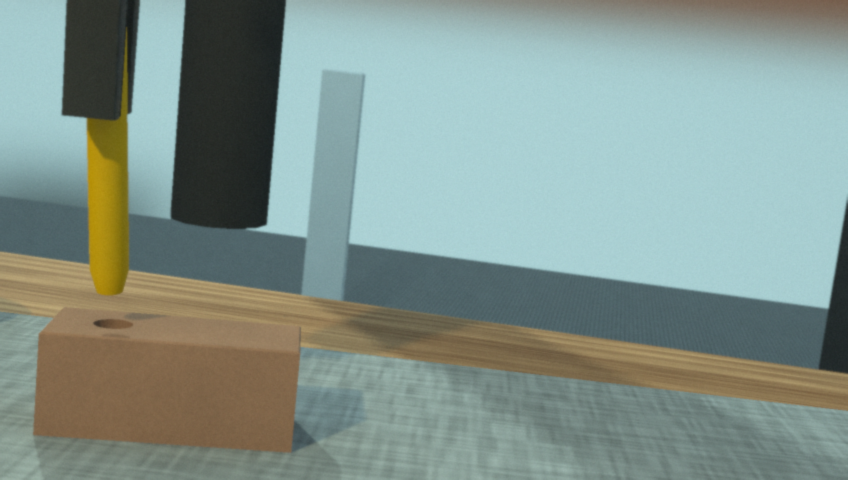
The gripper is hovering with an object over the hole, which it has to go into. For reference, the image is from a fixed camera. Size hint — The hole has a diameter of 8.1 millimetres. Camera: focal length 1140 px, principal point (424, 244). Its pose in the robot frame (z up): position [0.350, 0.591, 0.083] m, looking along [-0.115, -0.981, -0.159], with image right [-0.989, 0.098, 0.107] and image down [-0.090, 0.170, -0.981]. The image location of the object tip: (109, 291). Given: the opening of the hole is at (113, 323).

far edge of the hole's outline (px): (113, 319)
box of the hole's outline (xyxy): [93, 319, 133, 328]
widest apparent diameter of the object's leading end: 27 px
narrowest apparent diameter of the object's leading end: 9 px
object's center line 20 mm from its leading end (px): (108, 197)
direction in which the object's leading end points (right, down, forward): [-0.07, 0.95, 0.30]
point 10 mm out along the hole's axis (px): (116, 277)
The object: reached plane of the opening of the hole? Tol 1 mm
no
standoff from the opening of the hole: 7.1 mm
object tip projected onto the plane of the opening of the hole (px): (107, 324)
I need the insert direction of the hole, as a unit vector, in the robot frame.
[0.00, 0.00, -1.00]
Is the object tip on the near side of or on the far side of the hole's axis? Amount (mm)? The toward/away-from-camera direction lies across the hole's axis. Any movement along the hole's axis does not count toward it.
0.4 mm to the near side
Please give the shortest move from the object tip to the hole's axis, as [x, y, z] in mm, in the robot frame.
[-1.1, -0.5, 0.0]
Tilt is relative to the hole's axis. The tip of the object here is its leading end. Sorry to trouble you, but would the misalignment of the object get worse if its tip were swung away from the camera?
Yes
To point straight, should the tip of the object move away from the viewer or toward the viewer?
toward
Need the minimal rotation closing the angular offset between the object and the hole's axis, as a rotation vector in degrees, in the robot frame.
[8, -3, 0]
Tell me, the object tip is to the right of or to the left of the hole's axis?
left
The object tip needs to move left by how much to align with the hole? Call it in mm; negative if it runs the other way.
-1.1
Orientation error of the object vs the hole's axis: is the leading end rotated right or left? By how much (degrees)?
4 degrees right
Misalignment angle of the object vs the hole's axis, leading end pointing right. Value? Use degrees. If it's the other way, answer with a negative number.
4
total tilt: 8 degrees
